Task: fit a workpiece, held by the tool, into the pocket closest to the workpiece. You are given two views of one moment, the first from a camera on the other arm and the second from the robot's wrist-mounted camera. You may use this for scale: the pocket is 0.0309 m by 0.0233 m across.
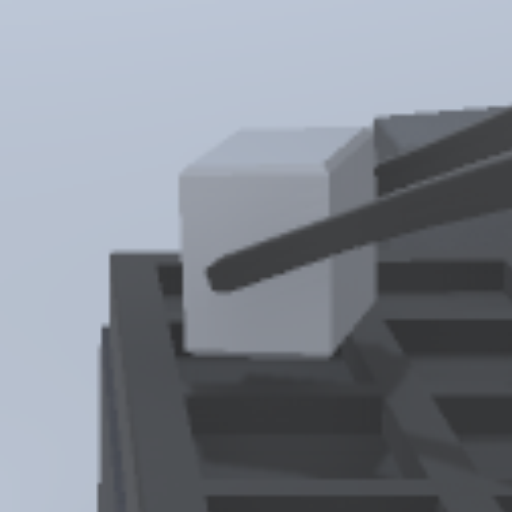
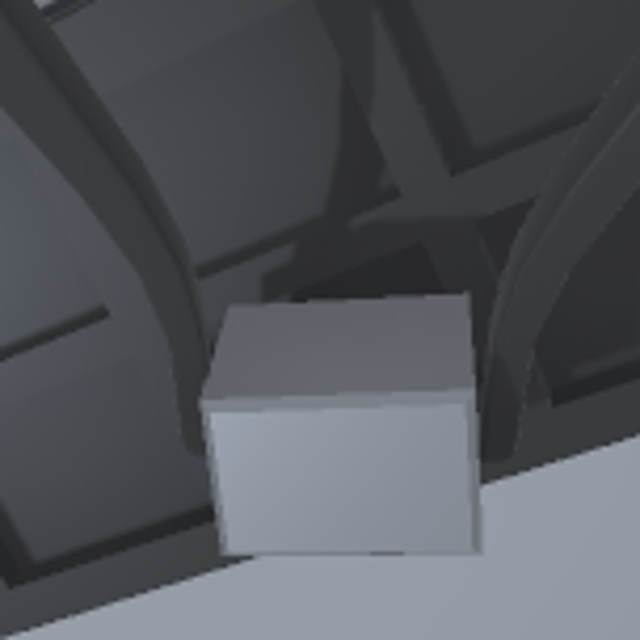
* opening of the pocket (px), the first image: x=266, y=350
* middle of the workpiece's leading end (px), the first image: x=283, y=331
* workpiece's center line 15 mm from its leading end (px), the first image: x=280, y=212
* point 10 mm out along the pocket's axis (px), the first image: x=269, y=272
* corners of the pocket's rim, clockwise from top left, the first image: x=167, y=321, x=342, y=320, x=377, y=382, x=181, y=383
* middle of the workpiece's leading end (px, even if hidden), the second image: x=353, y=370
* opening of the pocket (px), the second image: x=335, y=381
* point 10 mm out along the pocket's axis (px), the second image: x=326, y=420
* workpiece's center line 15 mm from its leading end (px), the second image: x=346, y=439
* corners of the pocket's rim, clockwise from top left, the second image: x=171, y=340, x=422, y=241, x=505, y=423, x=258, y=506
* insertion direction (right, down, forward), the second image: [0.22, -0.38, 0.90]
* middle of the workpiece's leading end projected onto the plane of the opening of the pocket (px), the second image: x=355, y=358
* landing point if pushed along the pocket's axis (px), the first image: x=282, y=357
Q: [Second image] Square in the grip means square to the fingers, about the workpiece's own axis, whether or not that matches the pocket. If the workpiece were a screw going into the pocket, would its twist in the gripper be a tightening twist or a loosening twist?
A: It would be a loosening twist of 5 degrees.
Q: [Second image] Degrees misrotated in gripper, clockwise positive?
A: -5°
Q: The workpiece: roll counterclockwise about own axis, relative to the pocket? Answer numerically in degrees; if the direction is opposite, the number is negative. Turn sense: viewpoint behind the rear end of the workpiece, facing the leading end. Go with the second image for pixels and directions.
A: -20
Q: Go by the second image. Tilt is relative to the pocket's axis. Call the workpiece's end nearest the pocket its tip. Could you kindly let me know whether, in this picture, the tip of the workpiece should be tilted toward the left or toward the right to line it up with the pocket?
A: The tip should be tilted toward the right.
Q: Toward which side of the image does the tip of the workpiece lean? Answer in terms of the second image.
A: Left
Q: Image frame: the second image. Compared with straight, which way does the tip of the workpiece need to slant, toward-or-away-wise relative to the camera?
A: Away from the camera
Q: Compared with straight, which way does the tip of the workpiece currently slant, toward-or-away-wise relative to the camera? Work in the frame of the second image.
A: Toward the camera
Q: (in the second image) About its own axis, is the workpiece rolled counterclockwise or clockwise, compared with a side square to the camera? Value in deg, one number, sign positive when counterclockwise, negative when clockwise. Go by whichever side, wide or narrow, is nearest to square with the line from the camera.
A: 10
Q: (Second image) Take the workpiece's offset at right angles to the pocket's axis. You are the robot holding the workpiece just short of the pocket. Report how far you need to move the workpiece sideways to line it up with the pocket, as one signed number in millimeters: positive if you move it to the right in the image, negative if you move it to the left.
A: -2 mm
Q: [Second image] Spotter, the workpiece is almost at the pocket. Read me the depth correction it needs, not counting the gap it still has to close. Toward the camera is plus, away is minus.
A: -3 mm
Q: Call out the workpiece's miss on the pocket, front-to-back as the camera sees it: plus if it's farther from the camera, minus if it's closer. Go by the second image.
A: -3 mm
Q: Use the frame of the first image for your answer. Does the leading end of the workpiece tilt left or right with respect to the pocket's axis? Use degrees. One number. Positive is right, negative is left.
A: 4
